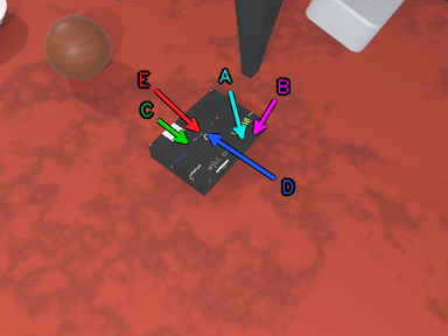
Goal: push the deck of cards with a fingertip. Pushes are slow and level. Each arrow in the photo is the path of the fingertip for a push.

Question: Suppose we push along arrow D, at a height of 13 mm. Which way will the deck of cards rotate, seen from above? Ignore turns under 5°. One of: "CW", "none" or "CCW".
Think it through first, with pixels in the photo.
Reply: The push goes from [273, 178] to [209, 135].
In the photo, it goes mostly left.
The center of mass is at [208, 138].
The push's line passes through the center of mass.
Pushing left, through the center of mass, slides it with almost no turn.
Answer: none
